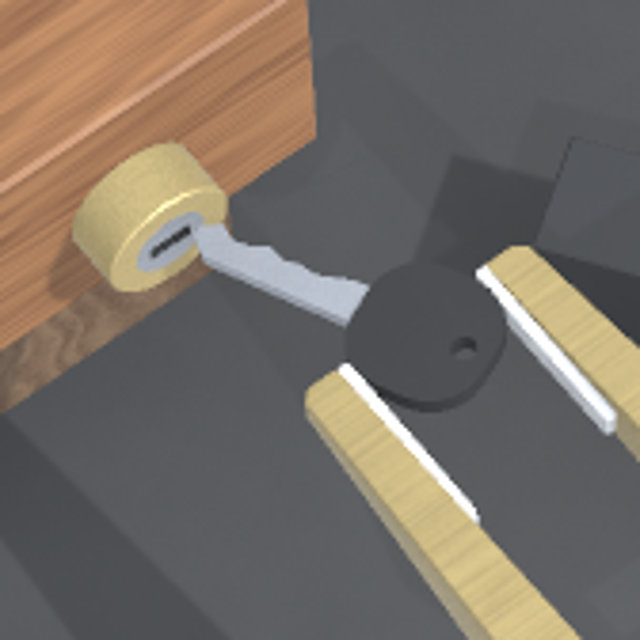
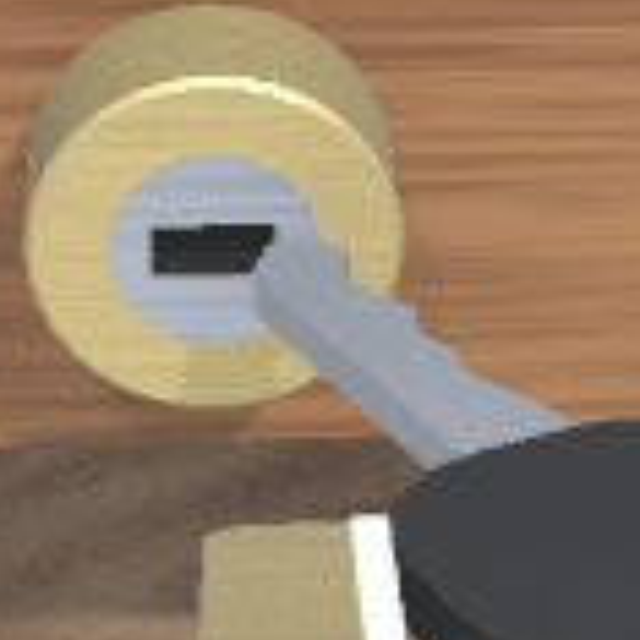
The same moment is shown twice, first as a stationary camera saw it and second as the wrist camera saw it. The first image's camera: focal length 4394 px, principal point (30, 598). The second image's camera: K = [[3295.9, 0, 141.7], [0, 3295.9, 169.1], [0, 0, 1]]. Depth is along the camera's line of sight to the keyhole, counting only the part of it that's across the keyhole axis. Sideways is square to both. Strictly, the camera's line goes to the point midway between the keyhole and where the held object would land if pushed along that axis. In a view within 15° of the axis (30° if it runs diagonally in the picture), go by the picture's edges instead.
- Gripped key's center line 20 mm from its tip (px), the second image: (445, 399)
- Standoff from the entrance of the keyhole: 1.7 mm
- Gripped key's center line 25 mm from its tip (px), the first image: (339, 298)
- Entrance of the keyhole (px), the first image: (170, 241)
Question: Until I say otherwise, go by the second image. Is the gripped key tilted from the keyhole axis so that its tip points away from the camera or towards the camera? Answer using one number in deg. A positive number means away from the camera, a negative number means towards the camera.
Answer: 4.1
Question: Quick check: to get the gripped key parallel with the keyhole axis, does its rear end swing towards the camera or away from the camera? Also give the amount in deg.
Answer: 4.1° away
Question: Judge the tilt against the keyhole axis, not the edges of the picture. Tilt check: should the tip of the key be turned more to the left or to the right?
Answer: right
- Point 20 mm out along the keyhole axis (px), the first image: (248, 333)
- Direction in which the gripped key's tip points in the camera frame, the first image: [-0.83, -0.41, 0.37]
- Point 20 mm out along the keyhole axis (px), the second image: (224, 433)
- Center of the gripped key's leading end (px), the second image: (283, 261)
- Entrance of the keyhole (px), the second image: (213, 250)
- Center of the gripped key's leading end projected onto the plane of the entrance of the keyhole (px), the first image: (191, 227)
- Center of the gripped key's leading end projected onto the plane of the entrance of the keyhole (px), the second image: (281, 247)
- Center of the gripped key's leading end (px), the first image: (198, 235)
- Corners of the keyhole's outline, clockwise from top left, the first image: (149, 250), (189, 223), (190, 233), (151, 260)
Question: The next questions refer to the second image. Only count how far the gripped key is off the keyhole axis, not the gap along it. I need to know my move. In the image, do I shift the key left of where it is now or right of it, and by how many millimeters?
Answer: Left of it, 4.0 mm
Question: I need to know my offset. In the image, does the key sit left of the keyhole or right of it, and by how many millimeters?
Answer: Right of it, 4.0 mm
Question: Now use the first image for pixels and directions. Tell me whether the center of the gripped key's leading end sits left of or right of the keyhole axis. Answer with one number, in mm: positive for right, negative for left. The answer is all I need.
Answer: 3.9
